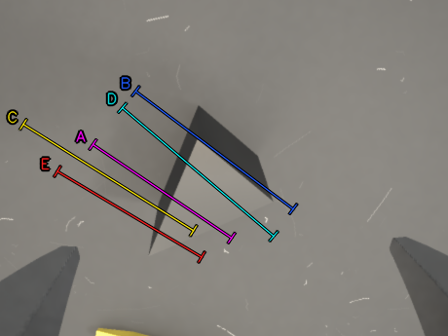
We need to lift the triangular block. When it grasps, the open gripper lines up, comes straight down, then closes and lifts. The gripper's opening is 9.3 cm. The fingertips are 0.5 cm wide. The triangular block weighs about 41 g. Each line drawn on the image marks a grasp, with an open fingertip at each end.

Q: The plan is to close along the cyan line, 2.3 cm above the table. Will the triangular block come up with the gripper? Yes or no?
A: Yes
